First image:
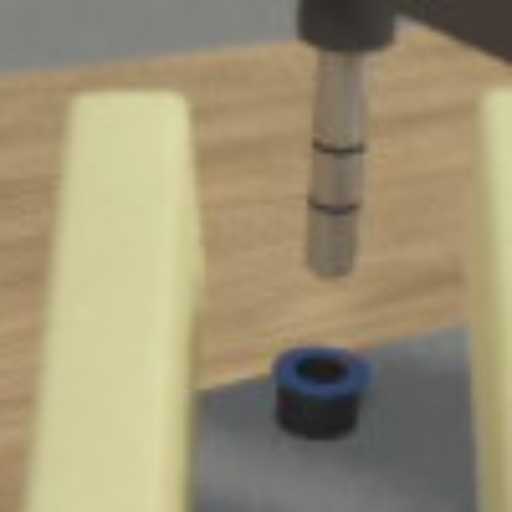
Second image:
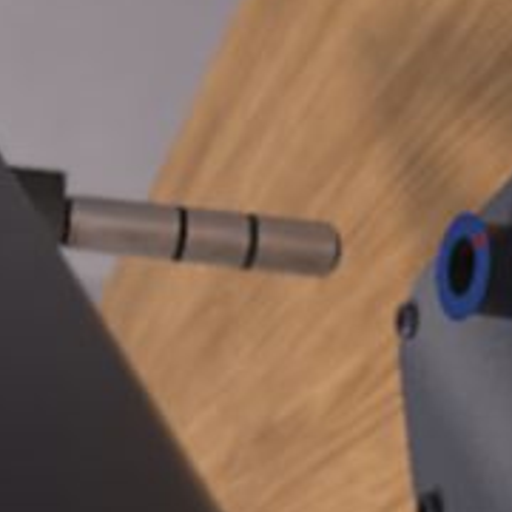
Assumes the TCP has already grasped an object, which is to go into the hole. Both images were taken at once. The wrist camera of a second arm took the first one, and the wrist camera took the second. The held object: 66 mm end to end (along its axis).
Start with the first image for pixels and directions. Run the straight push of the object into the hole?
Yes. It's lined up and straight, so guide it straight in.
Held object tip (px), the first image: [329, 271]
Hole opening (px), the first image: [320, 370]
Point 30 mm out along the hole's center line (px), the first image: [340, 144]
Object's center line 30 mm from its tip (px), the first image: [346, 36]
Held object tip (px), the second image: [334, 251]
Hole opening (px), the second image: [461, 266]
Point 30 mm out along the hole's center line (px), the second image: [181, 234]
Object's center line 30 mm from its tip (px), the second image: [59, 220]
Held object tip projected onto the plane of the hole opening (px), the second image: [461, 265]
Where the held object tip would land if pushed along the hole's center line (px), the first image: [321, 370]
